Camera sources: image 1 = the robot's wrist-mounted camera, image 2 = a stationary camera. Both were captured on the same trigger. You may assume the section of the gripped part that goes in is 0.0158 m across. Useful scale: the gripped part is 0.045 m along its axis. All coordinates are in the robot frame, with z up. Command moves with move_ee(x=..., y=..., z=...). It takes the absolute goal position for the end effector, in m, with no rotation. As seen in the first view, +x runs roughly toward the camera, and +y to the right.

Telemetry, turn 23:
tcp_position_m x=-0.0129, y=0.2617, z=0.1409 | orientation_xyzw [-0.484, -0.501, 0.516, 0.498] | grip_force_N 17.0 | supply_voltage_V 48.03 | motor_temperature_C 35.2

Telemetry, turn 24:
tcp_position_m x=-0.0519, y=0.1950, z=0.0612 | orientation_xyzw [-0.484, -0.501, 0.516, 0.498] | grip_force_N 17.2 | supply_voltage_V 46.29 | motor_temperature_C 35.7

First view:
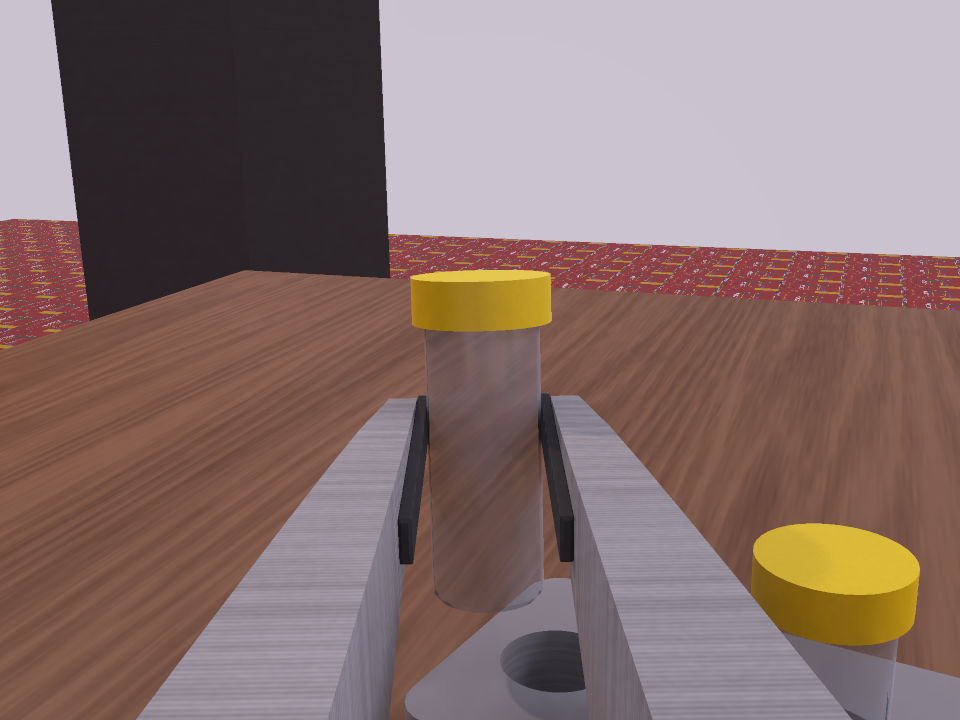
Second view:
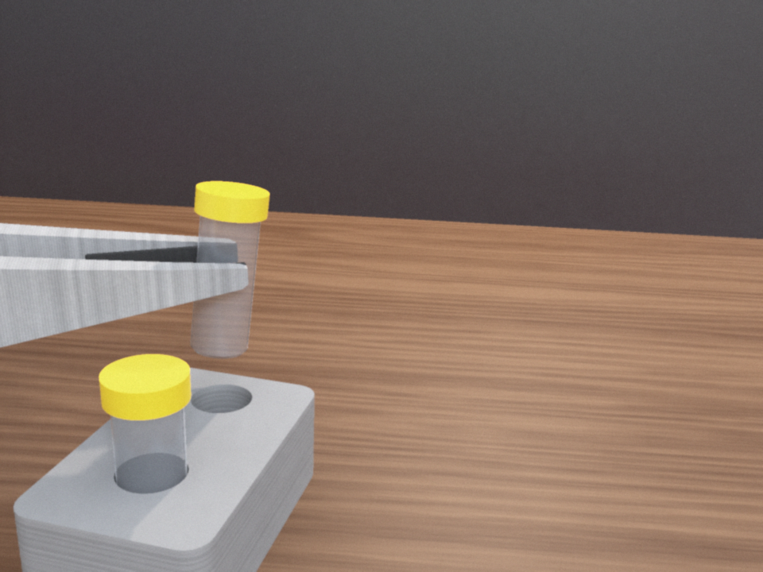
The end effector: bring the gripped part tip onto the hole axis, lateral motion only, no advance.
move_ee(x=-0.0516, y=0.2047, z=0.0612)
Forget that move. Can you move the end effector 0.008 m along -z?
move_ee(x=-0.0519, y=0.1950, z=0.0532)
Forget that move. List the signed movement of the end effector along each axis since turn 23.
x=-0.0390, y=-0.0667, z=-0.0797
